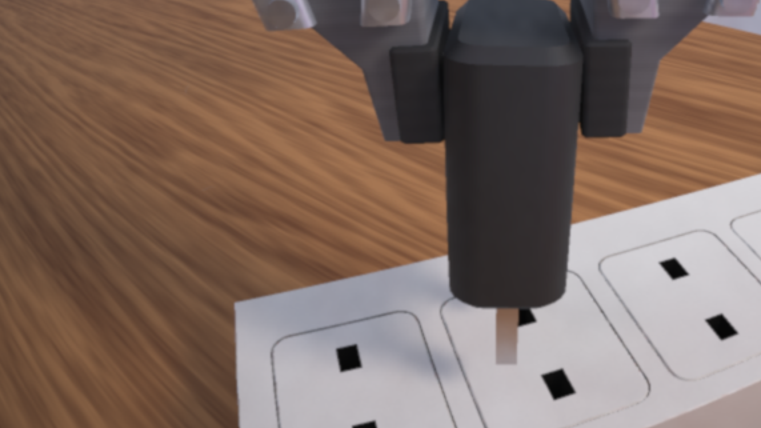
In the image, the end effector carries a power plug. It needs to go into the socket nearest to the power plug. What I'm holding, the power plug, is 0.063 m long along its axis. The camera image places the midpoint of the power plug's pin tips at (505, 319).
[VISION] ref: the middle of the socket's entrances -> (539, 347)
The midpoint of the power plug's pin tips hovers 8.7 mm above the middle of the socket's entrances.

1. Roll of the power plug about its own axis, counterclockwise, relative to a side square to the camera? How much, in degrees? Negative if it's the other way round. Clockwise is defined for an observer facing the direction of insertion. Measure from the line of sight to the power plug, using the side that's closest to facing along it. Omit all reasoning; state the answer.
1

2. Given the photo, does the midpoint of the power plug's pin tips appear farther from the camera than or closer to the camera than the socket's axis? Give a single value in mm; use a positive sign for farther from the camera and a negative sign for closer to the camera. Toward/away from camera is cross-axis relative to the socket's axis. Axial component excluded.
0.4

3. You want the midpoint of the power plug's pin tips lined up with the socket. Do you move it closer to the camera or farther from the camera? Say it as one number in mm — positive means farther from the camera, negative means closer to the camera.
-0.4

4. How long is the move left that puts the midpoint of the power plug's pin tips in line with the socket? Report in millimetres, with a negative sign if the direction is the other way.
-6.9

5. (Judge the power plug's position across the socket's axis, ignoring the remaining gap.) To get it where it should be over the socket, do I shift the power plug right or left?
right

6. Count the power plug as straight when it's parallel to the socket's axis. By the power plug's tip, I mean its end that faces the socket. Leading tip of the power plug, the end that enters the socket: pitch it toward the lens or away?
Away

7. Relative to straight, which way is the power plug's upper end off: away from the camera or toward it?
Its upper end is off away from the camera.

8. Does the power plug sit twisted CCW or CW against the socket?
It sits twisted 18° CW.

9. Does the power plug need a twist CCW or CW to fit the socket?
It needs an 18° twist CCW.

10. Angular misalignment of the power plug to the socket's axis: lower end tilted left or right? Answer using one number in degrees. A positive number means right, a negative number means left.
-3

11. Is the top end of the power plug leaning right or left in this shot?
Right.
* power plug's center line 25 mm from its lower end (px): (507, 218)
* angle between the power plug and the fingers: 7°
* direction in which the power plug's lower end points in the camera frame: [-0.04, 0.91, 0.42]
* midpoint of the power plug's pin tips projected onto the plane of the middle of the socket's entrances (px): (507, 347)
